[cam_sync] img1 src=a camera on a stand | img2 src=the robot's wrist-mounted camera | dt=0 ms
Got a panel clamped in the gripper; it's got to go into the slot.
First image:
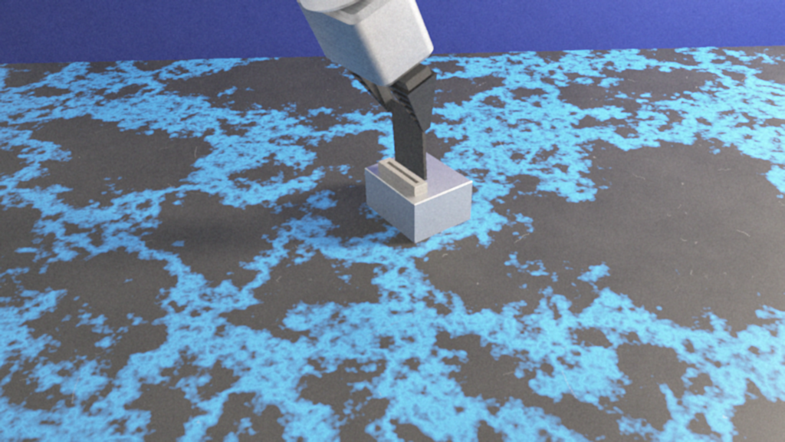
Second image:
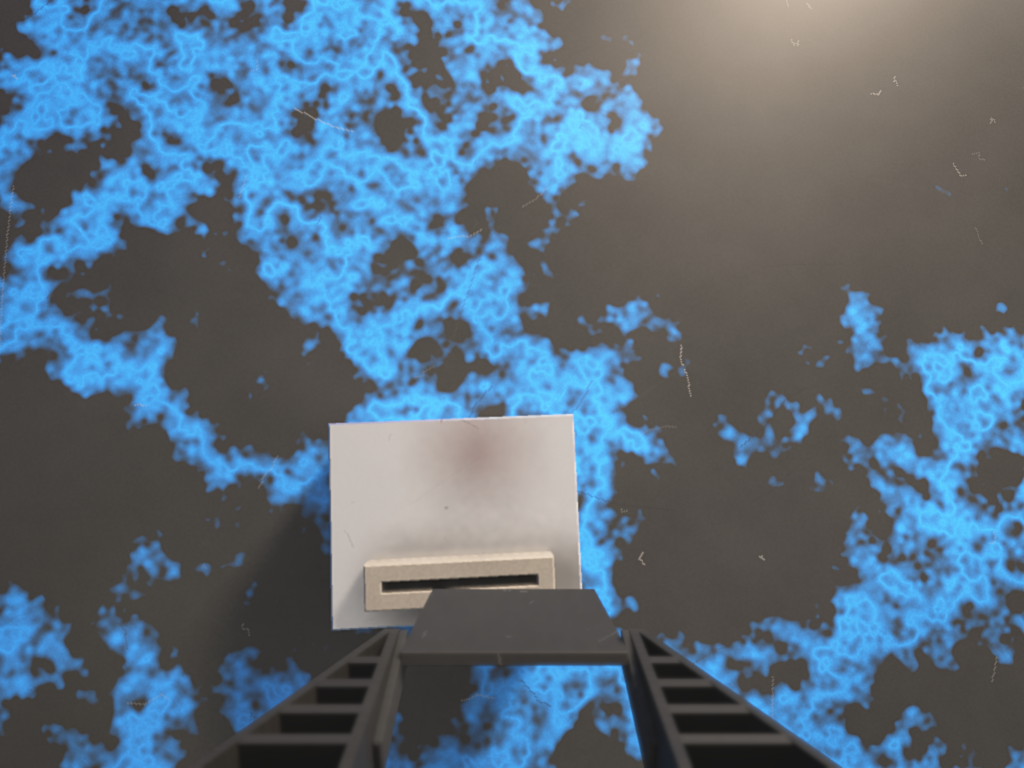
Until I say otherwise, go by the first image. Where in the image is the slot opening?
[402, 171]

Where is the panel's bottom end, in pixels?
[410, 170]

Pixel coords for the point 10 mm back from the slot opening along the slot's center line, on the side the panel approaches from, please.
[401, 159]

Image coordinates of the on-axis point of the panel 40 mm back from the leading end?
[407, 118]

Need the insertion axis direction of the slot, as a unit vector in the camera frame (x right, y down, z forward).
[0.03, 0.82, 0.56]

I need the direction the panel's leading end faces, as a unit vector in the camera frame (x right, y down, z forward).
[0.07, 0.84, 0.54]

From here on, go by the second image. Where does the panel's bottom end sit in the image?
[513, 593]

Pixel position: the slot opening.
[459, 583]

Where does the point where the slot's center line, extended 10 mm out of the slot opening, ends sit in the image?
[458, 592]

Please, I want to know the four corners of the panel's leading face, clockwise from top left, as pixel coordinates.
[432, 588], [594, 588], [594, 598], [432, 598]

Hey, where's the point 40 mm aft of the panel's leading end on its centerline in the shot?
[514, 644]

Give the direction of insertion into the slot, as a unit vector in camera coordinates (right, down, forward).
[-0.05, 0.10, 0.99]

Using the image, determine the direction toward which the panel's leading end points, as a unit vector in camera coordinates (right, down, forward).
[0.00, 0.08, 1.00]

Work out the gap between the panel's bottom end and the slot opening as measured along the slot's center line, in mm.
7.7 mm

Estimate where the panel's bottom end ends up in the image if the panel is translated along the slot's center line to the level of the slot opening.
[511, 587]

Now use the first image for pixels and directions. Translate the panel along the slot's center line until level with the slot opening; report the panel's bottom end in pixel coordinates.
[410, 179]

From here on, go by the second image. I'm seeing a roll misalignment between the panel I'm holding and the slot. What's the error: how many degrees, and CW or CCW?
2° CW

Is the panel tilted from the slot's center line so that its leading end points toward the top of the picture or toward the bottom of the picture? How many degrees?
Up, 1°

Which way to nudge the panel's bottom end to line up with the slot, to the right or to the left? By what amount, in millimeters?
Left, 12.7 mm

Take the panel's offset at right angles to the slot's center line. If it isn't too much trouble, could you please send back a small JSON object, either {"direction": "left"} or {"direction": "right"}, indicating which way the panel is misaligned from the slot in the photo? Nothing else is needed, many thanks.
{"direction": "right"}

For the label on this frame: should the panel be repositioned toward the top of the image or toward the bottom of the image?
Top

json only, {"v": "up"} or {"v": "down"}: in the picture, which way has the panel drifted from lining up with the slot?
{"v": "down"}

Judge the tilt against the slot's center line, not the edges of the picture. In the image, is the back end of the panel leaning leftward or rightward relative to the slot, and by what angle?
Leftward, 3°

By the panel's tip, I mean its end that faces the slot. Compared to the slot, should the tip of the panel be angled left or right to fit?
Left.
